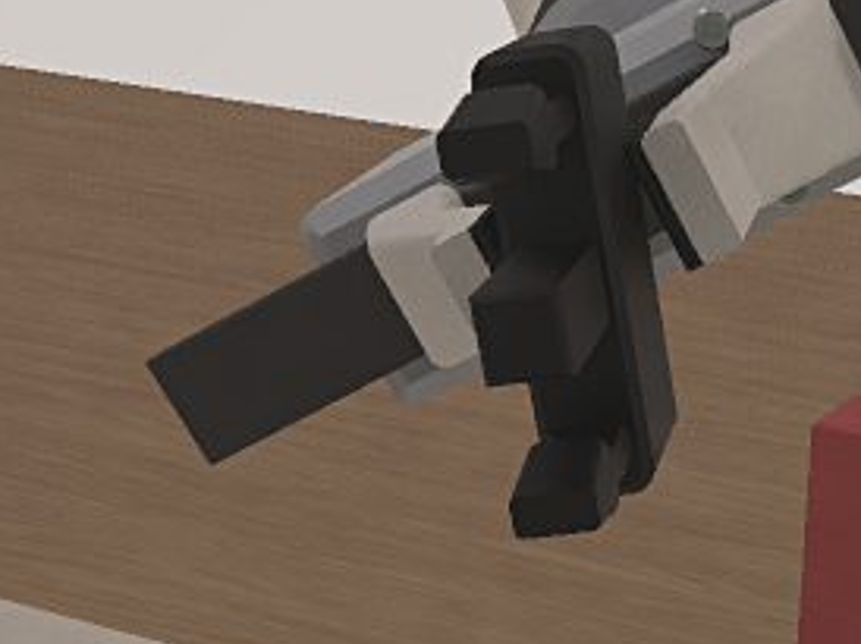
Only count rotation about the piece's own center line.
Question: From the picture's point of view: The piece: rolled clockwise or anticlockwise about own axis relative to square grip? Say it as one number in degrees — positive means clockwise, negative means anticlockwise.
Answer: 19
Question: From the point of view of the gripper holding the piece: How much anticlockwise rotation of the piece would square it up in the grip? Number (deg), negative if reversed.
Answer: -19
